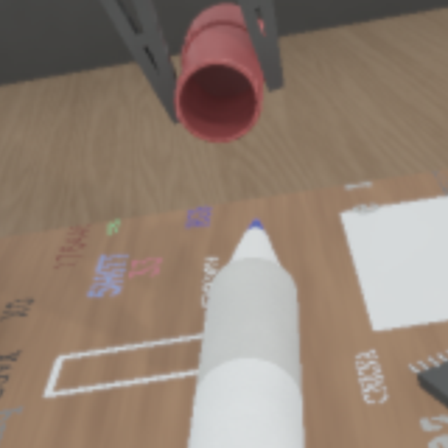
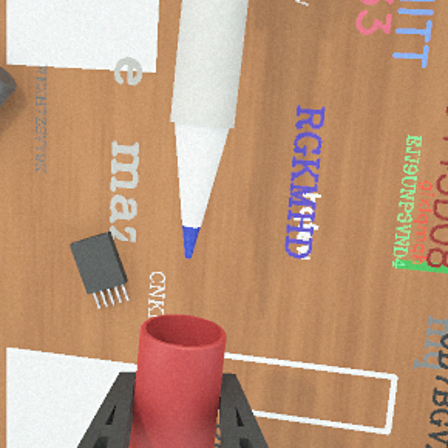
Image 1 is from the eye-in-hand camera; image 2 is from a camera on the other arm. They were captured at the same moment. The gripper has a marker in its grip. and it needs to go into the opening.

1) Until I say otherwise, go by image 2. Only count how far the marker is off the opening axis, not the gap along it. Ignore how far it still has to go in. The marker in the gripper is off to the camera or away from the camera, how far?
Away from the camera, 29 mm.

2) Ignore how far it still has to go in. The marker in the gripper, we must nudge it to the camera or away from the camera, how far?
To the camera, 29 mm.

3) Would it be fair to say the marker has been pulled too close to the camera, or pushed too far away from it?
pushed
